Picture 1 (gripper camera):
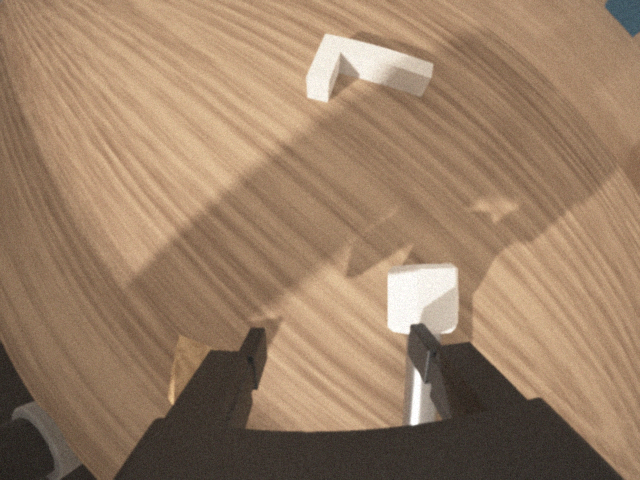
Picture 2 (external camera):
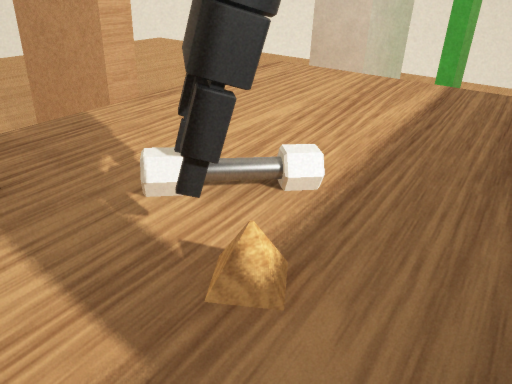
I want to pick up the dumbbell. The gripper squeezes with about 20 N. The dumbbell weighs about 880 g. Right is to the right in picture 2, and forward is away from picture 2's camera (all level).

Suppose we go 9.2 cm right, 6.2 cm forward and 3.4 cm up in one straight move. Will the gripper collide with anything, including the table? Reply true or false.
false
